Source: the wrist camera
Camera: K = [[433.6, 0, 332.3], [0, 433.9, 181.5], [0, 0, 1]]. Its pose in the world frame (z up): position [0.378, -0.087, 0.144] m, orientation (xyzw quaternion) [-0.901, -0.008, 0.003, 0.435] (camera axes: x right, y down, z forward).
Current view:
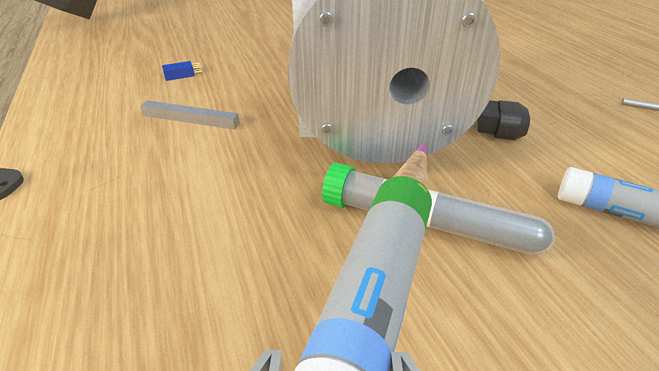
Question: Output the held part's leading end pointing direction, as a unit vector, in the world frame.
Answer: [0.31, 0.95, -0.11]

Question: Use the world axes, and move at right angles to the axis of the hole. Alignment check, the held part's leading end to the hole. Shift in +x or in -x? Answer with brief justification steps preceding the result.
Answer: Move right ≈ 0.6 mm, along [0.94, 0.00, 0.34]
Move away from the camera ≈ -4.9 mm, along [0.34, 0.00, -0.94]
x: 0.6 × 0.94 + -4.9 × 0.34 = -1.1 mm
Answer: -x

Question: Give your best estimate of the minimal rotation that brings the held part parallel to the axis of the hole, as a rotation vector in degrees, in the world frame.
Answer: [6, 0, 18]

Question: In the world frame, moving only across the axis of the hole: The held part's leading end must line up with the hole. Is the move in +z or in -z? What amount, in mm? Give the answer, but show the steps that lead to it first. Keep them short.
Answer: Move right ≈ 0.6 mm, along [0.94, 0.00, 0.34]
Move away from the camera ≈ -4.9 mm, along [0.34, 0.00, -0.94]
z: 0.6 × 0.34 + -4.9 × -0.94 = 4.8 mm
Answer: 4.8 mm +z

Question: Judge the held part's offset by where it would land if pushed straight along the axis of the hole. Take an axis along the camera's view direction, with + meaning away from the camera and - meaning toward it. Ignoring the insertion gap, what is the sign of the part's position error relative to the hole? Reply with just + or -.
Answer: +

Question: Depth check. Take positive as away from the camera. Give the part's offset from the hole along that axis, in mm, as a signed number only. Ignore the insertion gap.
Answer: +4.9

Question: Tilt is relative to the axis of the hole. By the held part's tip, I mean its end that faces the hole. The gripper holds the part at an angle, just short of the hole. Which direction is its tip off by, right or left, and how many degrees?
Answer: Right, 15 degrees

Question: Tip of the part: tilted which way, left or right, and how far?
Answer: 15° to the right

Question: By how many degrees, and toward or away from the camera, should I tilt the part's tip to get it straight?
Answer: 12 degrees, toward the camera.

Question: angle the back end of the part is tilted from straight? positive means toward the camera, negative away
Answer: +12°

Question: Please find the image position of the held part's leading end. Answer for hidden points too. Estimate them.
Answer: [423, 145]

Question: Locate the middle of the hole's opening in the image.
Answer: [409, 86]

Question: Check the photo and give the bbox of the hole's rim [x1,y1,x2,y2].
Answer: [389, 67, 429, 104]

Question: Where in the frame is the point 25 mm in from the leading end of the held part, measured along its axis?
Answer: [412, 177]

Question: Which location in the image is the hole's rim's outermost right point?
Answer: [429, 80]

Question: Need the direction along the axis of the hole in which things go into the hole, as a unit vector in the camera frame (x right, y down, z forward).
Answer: [0.02, -0.62, 0.78]

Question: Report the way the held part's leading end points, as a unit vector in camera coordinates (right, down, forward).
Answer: [0.32, -0.50, 0.80]

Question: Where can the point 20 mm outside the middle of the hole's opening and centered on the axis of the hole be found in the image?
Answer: [415, 108]

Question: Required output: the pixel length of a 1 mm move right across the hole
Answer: 2.3

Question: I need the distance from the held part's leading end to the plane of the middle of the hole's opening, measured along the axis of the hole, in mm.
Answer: 40.0

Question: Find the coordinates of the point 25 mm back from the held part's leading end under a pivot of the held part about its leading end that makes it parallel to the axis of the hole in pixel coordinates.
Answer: [434, 186]

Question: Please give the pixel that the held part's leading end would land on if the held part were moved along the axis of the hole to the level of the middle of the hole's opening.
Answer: [410, 96]
